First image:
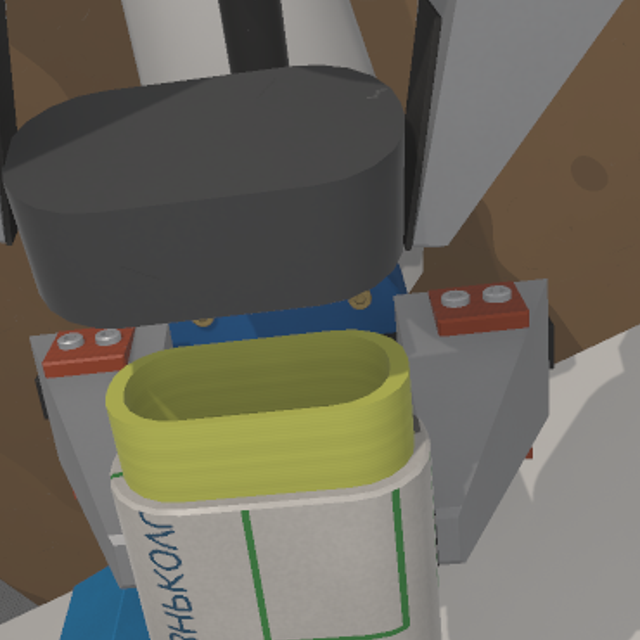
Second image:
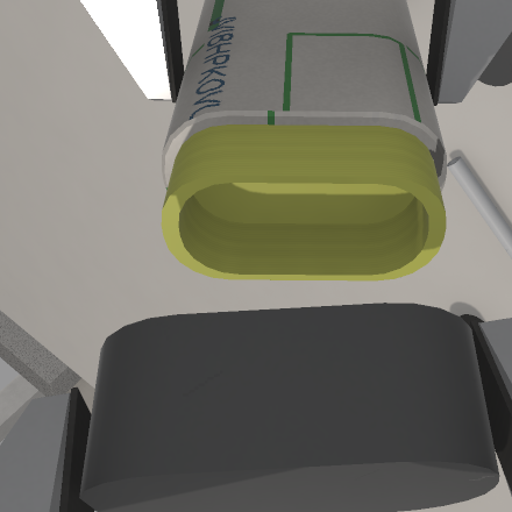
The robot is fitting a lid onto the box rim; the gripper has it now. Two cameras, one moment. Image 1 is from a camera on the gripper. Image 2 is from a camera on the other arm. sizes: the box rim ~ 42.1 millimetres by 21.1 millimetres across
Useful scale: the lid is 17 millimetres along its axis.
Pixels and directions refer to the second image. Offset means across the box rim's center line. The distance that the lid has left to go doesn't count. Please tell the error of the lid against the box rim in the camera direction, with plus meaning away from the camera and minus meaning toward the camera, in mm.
+2.0 mm

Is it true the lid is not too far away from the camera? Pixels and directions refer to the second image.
No

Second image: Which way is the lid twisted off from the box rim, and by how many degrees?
Counterclockwise, 3°

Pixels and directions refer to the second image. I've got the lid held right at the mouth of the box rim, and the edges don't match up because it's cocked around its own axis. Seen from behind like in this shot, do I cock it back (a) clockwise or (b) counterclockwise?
a

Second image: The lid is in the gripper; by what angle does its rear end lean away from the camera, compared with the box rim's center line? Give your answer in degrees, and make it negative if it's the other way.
15

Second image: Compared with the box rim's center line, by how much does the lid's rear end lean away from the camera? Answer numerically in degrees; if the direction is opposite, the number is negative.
15

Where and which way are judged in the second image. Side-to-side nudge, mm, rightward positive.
1.9 mm

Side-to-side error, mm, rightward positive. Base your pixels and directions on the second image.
-1.9 mm

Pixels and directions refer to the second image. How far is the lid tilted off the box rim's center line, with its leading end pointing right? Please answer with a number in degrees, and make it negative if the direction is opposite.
-3

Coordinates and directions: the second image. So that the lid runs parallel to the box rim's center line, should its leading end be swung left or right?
Right

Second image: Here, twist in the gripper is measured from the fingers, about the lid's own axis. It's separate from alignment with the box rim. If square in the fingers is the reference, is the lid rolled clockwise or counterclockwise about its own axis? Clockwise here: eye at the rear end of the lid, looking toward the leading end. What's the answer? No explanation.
Counterclockwise

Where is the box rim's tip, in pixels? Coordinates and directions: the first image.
[254, 376]

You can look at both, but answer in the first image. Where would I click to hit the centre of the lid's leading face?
[217, 251]

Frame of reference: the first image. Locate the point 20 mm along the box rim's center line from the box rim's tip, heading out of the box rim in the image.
[233, 244]

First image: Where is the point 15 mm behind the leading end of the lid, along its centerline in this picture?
[202, 151]

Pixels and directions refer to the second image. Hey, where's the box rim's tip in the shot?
[304, 231]

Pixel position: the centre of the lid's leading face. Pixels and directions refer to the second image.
[288, 351]

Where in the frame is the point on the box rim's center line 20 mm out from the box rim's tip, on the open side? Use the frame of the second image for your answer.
[303, 340]

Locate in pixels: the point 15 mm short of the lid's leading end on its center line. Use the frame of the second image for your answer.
[291, 474]

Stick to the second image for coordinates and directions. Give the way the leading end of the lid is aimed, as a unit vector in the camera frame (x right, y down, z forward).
[-0.04, -0.82, 0.58]

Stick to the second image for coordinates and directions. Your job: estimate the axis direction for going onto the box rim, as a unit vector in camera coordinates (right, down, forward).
[0.00, -0.65, 0.76]

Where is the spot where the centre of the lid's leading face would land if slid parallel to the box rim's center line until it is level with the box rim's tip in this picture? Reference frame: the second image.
[291, 241]

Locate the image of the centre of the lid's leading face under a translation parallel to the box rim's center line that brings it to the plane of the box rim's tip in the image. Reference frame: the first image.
[240, 385]

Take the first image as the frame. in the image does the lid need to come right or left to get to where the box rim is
right

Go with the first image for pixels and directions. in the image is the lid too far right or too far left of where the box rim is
too far left
